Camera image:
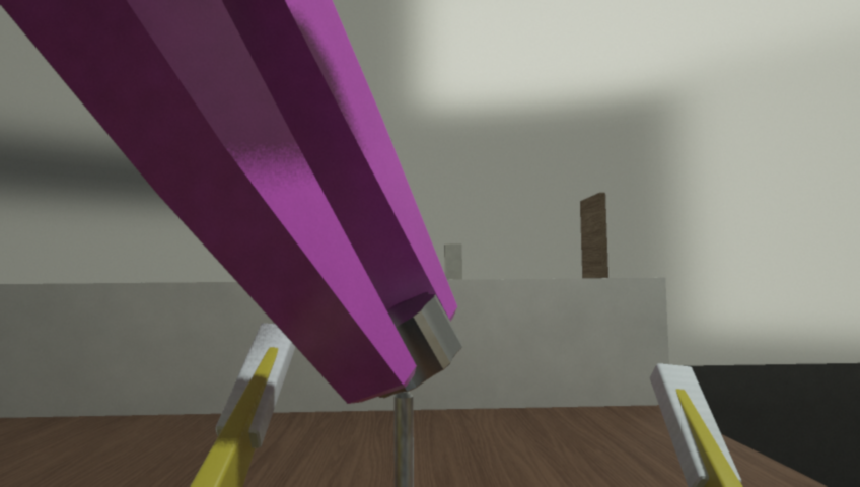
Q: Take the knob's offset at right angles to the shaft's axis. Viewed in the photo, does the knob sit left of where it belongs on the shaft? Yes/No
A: No

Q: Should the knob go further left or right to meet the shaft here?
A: left

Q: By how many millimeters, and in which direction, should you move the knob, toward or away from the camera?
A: 1.9 mm away from the camera

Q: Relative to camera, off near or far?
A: Near

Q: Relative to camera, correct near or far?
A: Far

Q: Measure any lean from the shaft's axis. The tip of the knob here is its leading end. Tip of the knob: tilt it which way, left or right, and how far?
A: 29° to the left

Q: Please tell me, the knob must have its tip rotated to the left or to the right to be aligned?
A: To the left.

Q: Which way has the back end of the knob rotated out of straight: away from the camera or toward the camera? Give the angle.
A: Toward the camera, 10°

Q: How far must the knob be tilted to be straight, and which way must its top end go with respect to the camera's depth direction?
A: 10 degrees, top end away from the camera

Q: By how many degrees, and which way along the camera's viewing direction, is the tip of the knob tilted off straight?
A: 10° away from the camera
